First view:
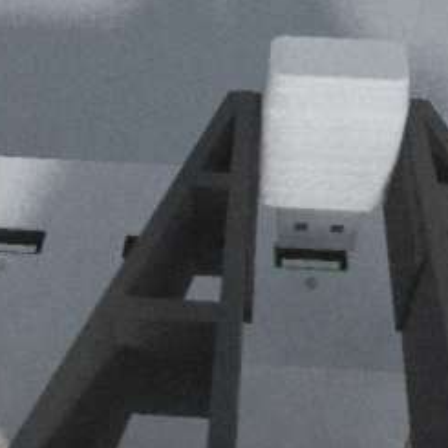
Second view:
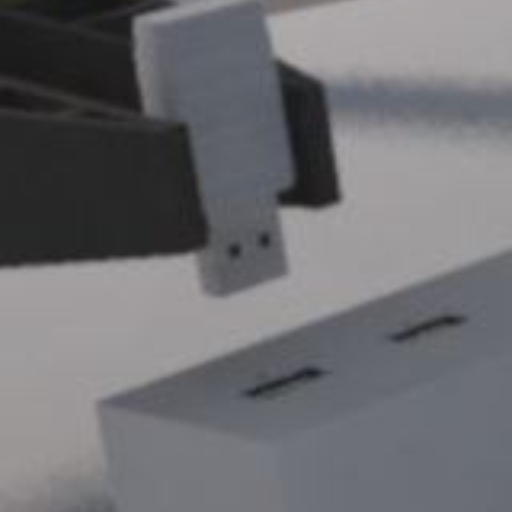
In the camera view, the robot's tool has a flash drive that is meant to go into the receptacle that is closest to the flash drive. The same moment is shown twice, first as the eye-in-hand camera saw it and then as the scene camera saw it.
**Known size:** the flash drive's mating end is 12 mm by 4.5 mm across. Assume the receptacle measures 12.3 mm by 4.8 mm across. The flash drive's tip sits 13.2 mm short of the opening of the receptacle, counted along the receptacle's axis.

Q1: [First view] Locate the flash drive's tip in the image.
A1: (315, 237)
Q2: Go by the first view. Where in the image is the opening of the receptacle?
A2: (311, 256)
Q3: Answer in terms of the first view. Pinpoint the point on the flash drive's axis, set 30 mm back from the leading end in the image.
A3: (333, 100)
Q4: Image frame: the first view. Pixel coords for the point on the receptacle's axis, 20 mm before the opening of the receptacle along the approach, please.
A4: (320, 182)
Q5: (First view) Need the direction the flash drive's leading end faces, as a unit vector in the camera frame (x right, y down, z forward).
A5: [-0.02, 0.75, 0.66]
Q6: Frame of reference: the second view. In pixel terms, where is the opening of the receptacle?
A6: (286, 383)
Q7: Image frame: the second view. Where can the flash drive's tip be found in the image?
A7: (246, 284)
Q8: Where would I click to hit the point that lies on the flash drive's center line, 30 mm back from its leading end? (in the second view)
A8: (207, 64)
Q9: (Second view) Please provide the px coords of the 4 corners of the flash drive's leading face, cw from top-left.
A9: (201, 295), (269, 271), (290, 274), (222, 298)
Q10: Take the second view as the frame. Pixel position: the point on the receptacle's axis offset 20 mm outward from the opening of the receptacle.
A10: (261, 240)
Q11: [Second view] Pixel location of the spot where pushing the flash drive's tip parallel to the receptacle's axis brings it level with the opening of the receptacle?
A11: (262, 377)
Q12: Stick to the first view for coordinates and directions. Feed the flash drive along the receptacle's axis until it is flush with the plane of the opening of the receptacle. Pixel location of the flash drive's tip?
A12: (309, 284)
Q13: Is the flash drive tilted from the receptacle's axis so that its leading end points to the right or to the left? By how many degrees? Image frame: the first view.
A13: 0 deg
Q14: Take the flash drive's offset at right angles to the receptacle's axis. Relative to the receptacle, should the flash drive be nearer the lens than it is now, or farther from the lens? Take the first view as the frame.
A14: Farther
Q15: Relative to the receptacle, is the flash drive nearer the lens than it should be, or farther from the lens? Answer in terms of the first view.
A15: Nearer
